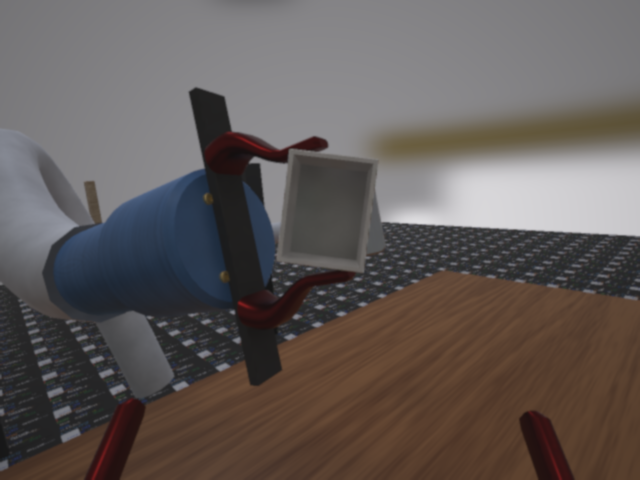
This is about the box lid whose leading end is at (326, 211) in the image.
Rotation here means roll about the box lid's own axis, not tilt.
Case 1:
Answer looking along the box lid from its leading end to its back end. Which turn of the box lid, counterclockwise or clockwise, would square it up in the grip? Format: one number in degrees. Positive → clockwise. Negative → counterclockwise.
-19

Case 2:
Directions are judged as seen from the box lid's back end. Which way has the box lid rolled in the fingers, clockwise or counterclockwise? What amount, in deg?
Counterclockwise, 19 degrees
